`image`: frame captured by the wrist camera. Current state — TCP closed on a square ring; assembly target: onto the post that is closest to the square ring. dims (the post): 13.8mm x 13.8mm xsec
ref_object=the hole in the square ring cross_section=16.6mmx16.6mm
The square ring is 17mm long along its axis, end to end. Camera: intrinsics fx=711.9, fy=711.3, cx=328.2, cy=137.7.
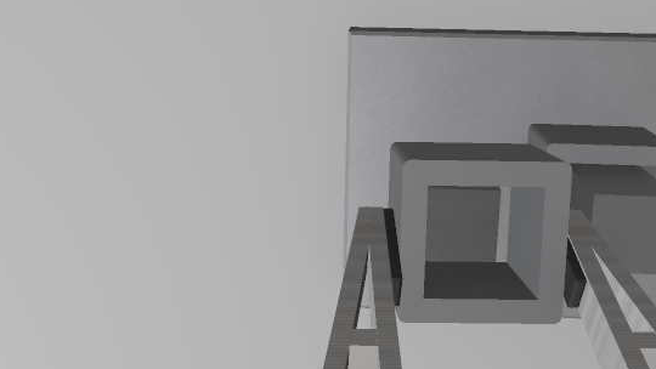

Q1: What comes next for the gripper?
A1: Swing the square ring's rear end 7° to the left and 4° away from the viewer, pivoting on its leading end. Move the square ring 1.1 mm to the left and 3.3 mm away from the viewer. Then push it straight on.
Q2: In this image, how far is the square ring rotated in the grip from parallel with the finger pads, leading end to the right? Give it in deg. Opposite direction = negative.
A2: 0
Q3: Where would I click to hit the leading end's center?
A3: [459, 213]
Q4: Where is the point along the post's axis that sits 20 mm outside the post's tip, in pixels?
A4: [471, 278]
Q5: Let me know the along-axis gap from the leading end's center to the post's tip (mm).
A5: 2.3 mm
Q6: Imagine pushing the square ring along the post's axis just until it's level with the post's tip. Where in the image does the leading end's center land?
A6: [458, 208]
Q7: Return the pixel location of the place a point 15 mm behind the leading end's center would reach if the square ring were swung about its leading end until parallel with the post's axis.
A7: [470, 248]
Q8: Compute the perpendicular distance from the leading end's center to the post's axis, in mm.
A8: 3.4 mm
